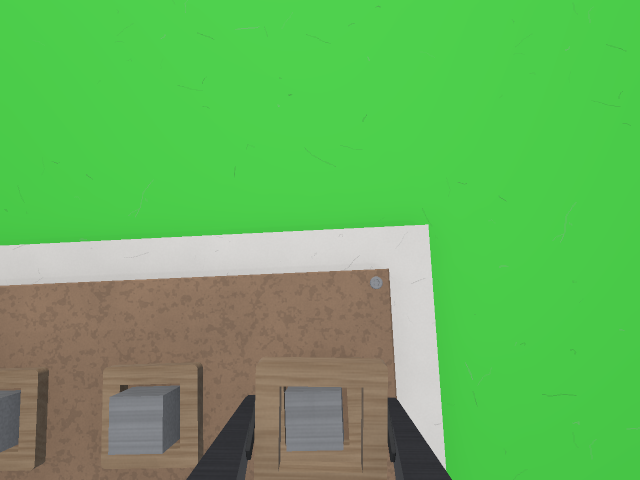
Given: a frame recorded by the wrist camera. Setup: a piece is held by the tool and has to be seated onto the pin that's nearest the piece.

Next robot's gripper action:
Tilt the piece's back end 3° left and 5° toward the top of the picture, pivoting on its leading end. Turn it 3° counterclockwise, as seen from its back end. Move the piece 4 mm left and 6 mm toward the bottom of the picture. Then guide it straight on.
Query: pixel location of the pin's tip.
(313, 420)
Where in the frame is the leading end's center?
(321, 420)
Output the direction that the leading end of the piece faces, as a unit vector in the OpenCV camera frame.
[0.01, 0.04, 1.00]
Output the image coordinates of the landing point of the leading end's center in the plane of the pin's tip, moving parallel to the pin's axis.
(325, 401)
